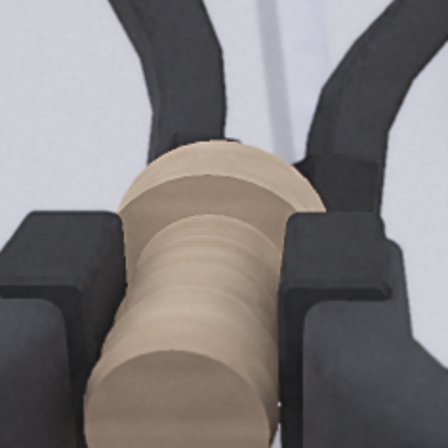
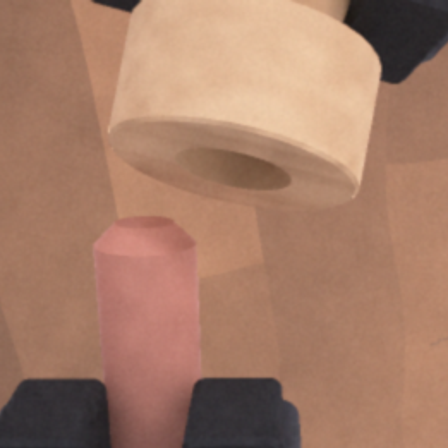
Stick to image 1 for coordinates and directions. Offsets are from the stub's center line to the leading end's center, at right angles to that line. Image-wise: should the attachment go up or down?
Down
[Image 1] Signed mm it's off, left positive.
7.5 mm
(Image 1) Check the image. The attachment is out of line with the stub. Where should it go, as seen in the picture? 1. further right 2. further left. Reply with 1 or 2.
1
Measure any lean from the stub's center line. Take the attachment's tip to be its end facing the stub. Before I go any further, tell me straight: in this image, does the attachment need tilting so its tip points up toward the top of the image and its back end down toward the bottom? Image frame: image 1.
No
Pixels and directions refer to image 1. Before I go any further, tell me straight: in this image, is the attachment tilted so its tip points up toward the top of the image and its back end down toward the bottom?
Yes
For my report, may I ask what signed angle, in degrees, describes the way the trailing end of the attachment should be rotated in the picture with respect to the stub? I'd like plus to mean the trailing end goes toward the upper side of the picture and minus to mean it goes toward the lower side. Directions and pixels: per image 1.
+24.6°
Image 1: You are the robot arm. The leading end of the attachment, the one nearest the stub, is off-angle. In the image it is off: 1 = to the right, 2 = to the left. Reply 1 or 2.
1
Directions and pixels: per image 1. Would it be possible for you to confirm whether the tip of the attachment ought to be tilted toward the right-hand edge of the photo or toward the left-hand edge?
It ought to be tilted toward the left-hand edge.
